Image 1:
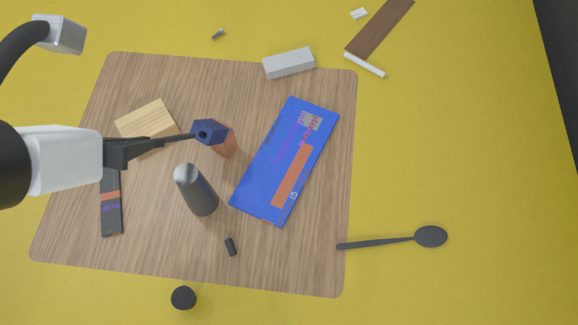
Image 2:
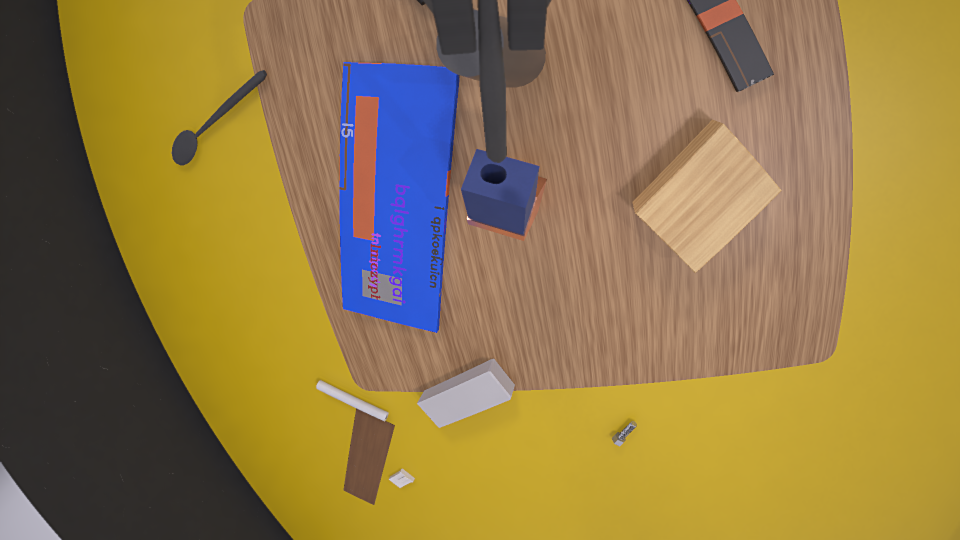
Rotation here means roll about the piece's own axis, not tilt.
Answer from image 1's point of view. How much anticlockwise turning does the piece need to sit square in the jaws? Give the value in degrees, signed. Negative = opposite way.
14
